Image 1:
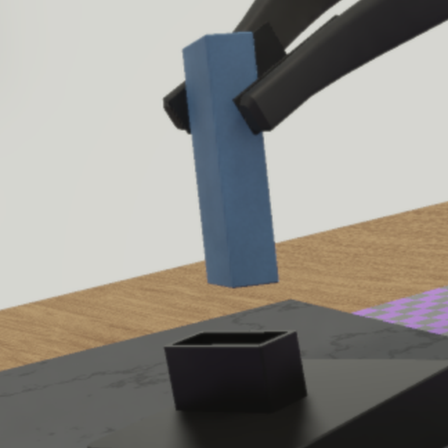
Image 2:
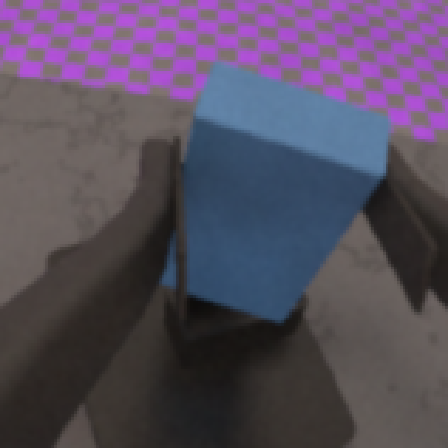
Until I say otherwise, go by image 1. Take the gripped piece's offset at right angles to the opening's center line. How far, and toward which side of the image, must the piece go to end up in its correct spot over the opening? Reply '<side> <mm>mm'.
left 6mm
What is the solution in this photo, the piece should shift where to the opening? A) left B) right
A
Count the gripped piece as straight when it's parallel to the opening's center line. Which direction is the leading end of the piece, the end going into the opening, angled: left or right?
left
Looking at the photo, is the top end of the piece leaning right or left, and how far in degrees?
Right, 4°
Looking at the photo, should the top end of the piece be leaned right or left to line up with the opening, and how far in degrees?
Left, 4°
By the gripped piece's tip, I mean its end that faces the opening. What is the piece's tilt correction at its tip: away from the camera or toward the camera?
The tip needs 6° away from the camera.
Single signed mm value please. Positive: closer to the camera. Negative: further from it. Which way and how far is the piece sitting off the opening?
3
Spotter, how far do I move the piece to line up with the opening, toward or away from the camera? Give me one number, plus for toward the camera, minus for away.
-3 mm
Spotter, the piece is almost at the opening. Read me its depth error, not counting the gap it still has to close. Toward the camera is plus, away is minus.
+3 mm
